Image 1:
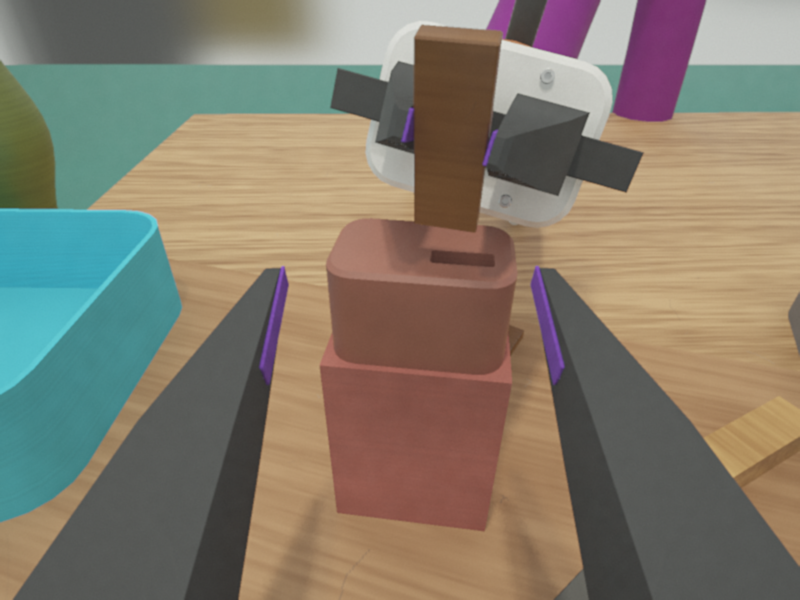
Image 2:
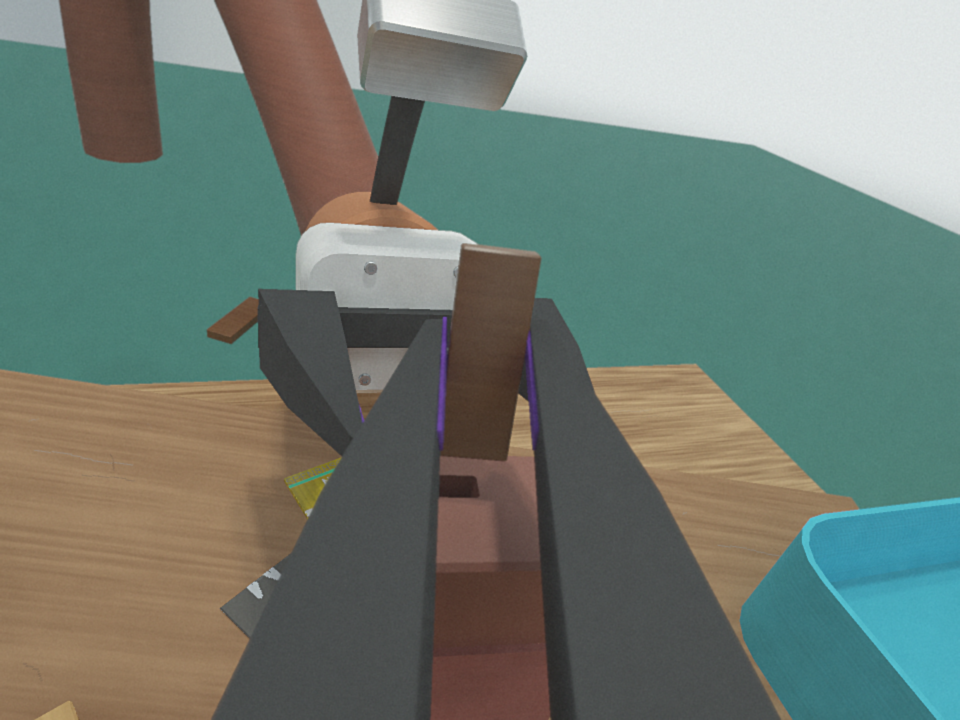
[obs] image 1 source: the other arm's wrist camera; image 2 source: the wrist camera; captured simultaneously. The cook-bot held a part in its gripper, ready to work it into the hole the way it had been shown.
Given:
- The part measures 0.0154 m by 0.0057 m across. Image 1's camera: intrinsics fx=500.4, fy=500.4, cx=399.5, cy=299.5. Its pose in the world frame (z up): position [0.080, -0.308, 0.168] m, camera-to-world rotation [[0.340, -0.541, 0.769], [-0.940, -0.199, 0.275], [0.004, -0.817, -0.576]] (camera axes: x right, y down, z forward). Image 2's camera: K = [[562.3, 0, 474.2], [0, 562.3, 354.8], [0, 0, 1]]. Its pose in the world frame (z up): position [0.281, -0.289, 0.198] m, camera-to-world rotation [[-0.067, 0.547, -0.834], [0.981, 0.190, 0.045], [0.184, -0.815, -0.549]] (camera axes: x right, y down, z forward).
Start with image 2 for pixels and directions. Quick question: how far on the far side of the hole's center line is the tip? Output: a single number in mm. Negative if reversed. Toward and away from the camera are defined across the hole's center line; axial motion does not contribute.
+2
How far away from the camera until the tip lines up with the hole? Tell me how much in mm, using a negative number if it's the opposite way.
-2
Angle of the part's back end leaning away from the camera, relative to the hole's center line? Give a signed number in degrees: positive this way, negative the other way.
+15
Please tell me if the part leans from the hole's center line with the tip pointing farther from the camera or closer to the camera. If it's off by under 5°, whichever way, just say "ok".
Closer
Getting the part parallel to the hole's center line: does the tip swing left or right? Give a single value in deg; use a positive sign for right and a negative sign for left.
-5
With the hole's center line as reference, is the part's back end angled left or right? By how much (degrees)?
Left, 5°
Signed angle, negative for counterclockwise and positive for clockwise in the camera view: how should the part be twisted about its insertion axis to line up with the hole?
-7°
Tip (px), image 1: [446, 221]
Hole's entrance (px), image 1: [462, 258]
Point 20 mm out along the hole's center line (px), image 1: [468, 185]
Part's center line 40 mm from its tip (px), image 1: [456, 59]
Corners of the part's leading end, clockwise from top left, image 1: [419, 211], [477, 219], [474, 232], [415, 223]
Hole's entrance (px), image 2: [442, 486]
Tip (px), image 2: [471, 453]
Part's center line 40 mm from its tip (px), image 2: [497, 273]
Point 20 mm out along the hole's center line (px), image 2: [457, 419]
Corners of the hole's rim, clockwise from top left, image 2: [405, 474], [476, 475], [480, 498], [407, 497]
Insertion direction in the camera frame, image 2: [-0.18, 0.82, 0.55]
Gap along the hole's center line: 10 mm
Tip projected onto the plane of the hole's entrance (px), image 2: [463, 485]
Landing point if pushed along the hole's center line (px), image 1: [444, 257]
